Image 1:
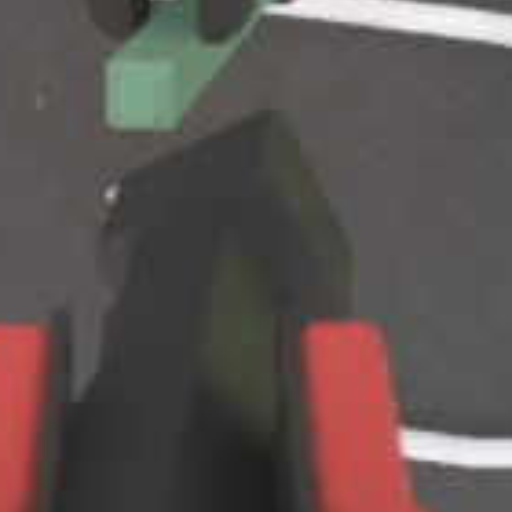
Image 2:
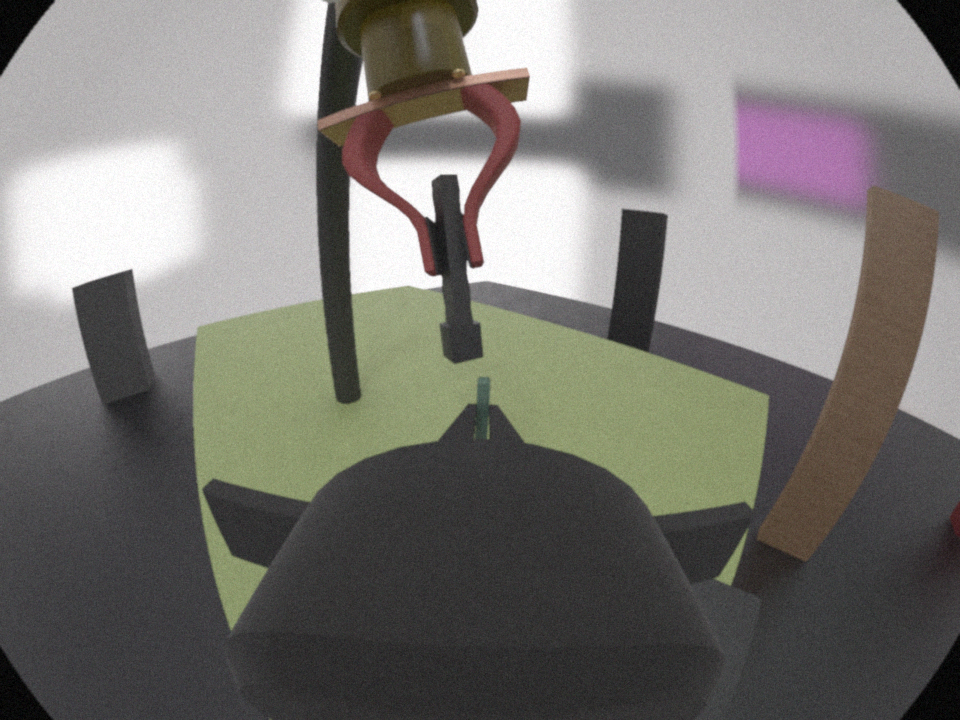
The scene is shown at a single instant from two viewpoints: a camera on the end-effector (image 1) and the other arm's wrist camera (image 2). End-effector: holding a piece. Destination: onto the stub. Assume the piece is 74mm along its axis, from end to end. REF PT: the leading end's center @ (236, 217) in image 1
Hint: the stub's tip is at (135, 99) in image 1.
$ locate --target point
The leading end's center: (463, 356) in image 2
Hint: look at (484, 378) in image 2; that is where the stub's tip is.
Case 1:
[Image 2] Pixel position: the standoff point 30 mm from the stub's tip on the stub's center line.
(487, 305)
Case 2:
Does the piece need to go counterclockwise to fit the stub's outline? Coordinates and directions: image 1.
No
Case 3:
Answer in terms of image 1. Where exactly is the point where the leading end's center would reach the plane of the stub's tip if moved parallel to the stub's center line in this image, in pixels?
(253, 190)
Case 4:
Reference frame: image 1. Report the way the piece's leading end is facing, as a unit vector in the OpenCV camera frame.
[0.09, -0.34, 0.94]
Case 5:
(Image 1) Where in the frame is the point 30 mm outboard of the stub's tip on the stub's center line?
(19, 230)
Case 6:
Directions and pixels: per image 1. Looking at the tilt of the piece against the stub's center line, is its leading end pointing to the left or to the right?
Left
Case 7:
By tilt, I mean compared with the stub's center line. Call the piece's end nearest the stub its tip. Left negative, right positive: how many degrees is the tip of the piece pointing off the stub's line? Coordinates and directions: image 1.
-7.6°
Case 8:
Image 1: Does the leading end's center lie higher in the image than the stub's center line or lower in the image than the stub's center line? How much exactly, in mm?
6.7 mm lower
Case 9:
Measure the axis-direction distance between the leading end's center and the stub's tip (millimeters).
6.5
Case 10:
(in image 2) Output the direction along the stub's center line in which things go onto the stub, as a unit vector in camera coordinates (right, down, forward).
[-0.04, 0.94, 0.34]
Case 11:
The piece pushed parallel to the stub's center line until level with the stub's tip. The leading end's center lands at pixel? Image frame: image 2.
(462, 371)
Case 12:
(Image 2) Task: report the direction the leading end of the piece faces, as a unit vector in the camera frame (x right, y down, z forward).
[0.10, 0.94, 0.33]
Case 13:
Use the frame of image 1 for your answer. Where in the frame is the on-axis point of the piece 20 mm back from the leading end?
(215, 323)
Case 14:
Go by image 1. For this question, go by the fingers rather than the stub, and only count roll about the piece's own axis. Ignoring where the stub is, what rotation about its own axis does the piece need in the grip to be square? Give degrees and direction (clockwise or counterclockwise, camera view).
27.3° clockwise
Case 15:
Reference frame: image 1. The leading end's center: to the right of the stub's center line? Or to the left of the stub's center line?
Right
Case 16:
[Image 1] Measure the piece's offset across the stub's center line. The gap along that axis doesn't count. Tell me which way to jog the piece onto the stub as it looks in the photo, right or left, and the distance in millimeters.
Left, 9.3 millimeters
